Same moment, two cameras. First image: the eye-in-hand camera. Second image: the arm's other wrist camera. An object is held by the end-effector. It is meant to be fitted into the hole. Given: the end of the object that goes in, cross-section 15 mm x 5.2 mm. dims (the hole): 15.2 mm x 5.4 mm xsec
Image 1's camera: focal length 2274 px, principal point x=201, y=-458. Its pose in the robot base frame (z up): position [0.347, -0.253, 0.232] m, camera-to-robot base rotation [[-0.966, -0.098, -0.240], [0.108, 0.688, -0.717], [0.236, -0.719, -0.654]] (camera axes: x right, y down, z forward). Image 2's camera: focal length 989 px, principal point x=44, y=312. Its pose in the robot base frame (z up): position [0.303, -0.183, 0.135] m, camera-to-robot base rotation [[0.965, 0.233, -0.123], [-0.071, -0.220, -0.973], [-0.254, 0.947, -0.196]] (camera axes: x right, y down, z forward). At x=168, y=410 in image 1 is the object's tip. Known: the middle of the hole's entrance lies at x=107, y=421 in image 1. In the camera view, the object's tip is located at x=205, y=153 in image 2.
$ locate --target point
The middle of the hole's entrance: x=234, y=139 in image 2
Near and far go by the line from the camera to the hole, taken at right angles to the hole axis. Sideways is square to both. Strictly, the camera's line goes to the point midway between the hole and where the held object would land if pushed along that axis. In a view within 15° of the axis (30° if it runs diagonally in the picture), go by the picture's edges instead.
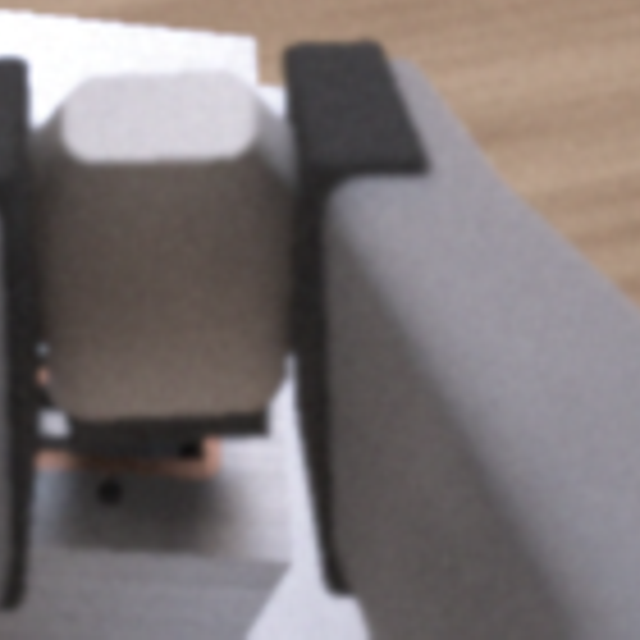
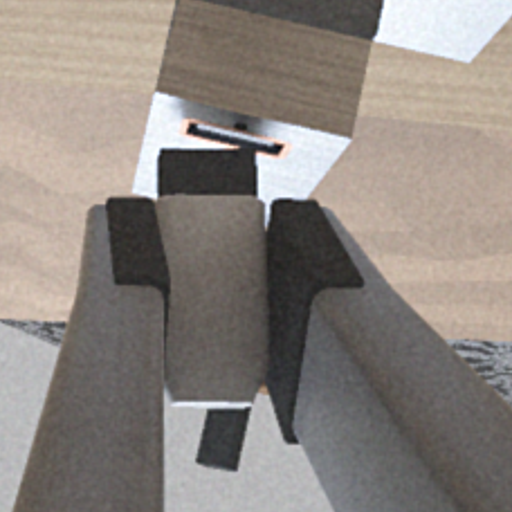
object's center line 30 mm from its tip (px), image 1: x=161, y=193
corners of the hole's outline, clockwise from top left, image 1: x=7, y=380, x=203, y=394, x=207, y=462, x=6, y=450
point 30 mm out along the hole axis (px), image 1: x=201, y=211
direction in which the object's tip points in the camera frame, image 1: [0.01, 0.73, 0.68]
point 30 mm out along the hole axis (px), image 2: x=191, y=320
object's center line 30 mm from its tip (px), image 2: x=210, y=343
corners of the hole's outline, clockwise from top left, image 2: x=189, y=121, x=285, y=144, x=278, y=156, x=184, y=134
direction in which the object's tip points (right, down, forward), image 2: [0.01, -0.98, 0.20]
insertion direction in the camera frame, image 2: [0.25, -0.95, 0.20]
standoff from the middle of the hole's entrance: 4 mm
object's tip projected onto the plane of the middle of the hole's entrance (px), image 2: x=211, y=131
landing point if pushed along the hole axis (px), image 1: x=157, y=433
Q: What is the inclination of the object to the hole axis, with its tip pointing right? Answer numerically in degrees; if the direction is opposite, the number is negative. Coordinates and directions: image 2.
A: -14
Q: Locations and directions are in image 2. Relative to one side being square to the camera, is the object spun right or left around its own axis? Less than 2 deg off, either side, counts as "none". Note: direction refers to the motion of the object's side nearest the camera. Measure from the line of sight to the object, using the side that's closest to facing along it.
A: right
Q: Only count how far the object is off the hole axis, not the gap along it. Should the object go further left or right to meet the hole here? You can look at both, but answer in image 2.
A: right
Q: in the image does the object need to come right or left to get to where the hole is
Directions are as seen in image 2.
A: right
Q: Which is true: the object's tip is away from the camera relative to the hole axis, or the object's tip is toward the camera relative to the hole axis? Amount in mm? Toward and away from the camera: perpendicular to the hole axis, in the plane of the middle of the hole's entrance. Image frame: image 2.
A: toward, 1 mm
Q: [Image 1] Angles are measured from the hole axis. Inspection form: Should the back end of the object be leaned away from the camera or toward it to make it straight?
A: The back end should be leaned 6° away from the camera.
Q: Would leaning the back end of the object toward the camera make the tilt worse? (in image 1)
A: Yes
